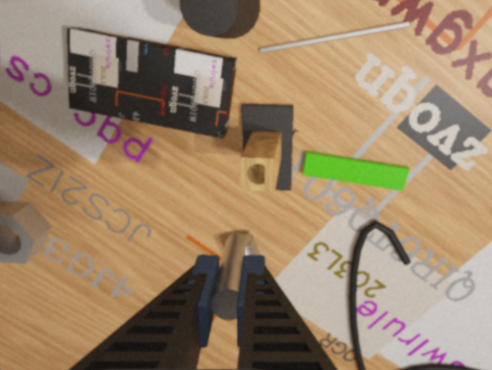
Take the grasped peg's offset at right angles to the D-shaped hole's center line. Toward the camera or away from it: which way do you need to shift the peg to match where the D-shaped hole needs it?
Toward
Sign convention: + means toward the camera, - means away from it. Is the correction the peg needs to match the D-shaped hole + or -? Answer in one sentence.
The correction is +.
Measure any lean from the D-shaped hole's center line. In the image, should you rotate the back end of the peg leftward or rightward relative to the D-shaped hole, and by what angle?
Leftward, 3°
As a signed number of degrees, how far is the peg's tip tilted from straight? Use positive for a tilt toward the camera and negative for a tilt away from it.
-10°
